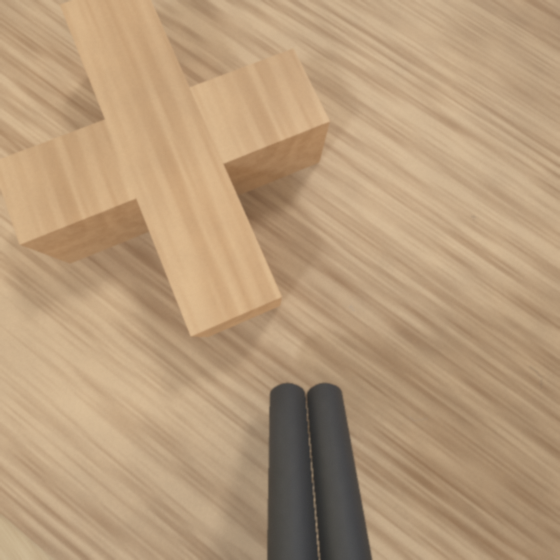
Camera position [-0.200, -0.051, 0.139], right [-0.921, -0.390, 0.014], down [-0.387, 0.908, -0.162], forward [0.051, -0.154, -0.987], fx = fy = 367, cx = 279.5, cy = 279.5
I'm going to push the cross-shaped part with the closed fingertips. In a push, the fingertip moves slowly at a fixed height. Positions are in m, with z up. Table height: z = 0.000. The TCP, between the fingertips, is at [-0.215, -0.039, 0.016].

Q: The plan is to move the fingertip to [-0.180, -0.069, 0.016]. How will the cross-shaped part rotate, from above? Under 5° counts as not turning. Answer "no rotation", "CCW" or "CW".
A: no rotation
